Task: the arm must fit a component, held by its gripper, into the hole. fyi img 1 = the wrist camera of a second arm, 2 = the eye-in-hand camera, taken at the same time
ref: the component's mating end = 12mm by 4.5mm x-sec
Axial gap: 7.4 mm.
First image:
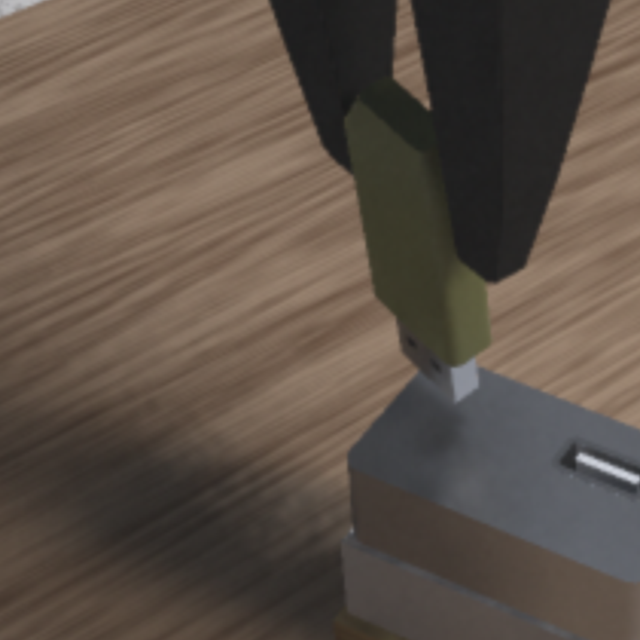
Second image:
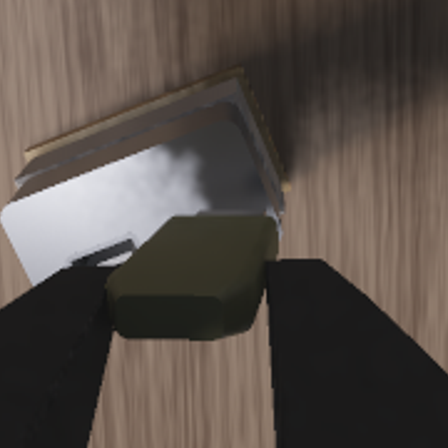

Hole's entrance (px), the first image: (605, 468)
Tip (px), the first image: (439, 369)
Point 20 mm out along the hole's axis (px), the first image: (608, 363)
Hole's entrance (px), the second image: (106, 261)
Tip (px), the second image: (232, 222)
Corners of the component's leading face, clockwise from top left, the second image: (198, 209), (266, 209), (267, 235), (199, 234)
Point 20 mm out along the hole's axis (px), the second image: (87, 310)
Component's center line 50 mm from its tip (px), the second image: (174, 310)
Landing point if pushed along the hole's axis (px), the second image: (233, 207)
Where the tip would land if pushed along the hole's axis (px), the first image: (441, 407)
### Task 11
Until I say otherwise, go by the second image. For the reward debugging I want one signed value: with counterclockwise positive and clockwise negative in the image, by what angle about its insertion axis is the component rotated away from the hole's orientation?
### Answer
-20°
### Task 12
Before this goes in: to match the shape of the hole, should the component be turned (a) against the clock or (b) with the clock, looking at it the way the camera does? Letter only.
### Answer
a
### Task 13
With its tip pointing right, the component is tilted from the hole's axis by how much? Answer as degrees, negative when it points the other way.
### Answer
9
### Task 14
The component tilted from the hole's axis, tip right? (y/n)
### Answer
Yes
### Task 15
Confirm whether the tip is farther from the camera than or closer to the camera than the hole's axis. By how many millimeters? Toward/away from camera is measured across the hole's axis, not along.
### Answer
Closer, 15.3 mm
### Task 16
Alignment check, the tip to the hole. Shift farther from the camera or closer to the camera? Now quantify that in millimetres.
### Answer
Farther, 15.3 mm
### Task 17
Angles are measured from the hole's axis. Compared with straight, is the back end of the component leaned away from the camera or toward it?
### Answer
Toward the camera
